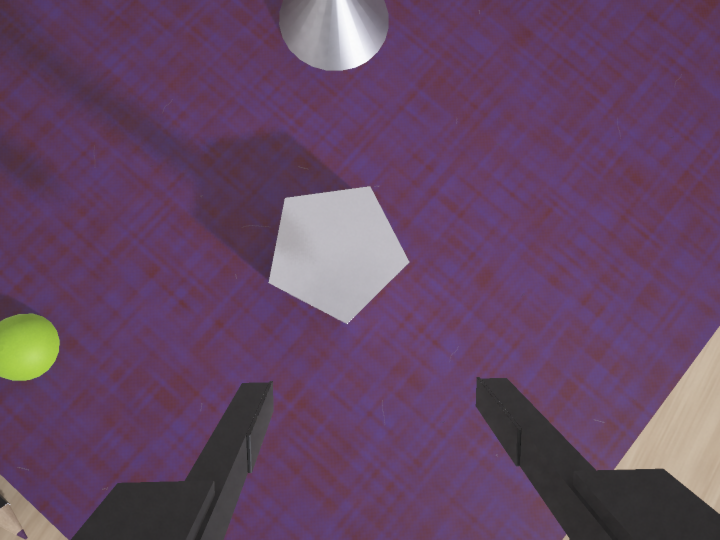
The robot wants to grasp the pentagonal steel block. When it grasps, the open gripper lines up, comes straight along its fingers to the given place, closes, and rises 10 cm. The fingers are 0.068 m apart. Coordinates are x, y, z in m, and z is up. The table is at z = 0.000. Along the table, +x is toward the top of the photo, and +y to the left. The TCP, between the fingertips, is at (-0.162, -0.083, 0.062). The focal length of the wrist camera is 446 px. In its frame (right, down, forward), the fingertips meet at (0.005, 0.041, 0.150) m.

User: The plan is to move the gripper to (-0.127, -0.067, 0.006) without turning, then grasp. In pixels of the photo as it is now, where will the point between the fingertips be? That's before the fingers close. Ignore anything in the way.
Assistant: (333, 300)

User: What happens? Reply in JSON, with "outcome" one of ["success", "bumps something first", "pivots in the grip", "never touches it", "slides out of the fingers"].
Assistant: {"outcome": "slides out of the fingers"}
